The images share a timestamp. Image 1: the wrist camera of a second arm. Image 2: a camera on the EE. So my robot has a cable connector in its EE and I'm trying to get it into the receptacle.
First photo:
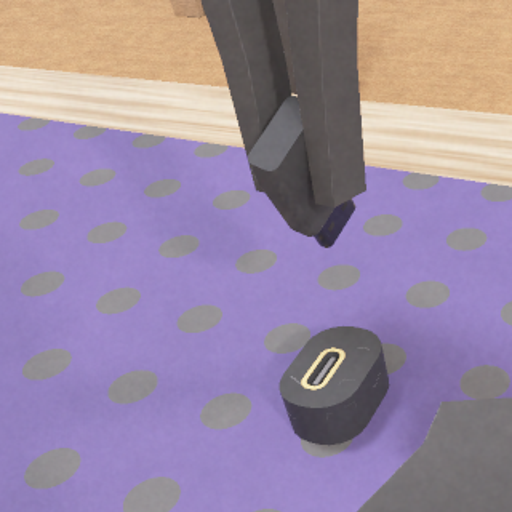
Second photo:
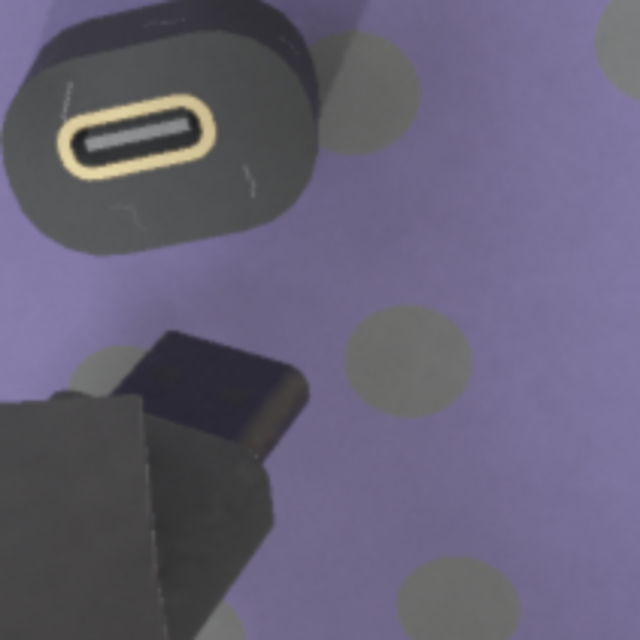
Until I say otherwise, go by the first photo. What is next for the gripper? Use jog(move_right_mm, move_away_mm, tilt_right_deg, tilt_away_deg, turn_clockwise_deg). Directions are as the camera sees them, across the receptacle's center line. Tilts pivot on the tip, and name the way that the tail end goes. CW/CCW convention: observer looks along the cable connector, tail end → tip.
jog(-11.6, -4.8, 11, 26, -12)
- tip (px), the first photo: (337, 224)
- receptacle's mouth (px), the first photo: (323, 368)
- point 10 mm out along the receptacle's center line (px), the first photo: (315, 338)
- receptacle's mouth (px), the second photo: (135, 137)
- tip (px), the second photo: (235, 366)
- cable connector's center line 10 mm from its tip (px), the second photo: (168, 448)
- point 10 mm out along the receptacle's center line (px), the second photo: (123, 176)
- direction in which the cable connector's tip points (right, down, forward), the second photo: [0.55, -0.44, 0.71]
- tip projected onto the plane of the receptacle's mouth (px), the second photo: (258, 178)
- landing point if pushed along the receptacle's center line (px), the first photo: (364, 346)
